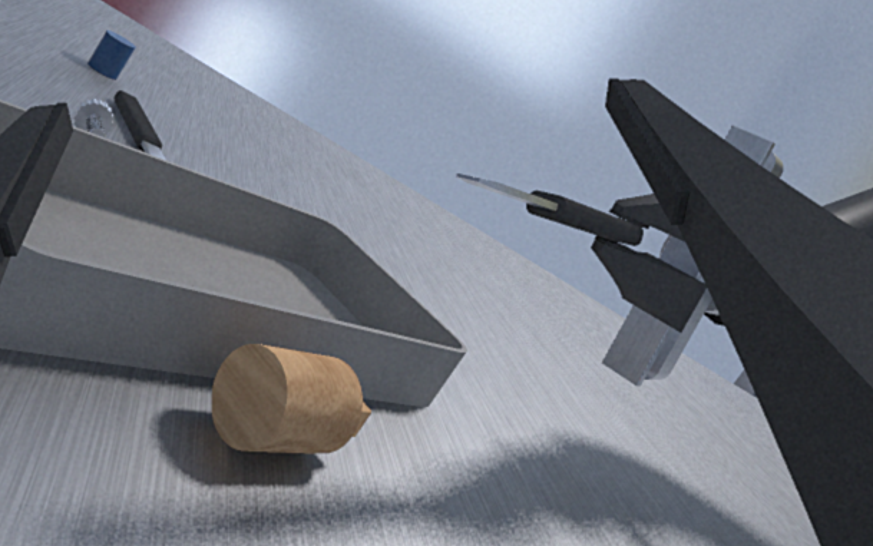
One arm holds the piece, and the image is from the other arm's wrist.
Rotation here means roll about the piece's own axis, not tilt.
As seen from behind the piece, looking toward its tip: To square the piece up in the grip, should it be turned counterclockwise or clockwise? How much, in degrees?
Counterclockwise, 14 deg
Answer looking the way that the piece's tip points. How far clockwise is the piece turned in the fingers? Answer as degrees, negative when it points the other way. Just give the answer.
14
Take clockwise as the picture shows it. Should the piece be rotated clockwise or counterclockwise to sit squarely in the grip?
Clockwise
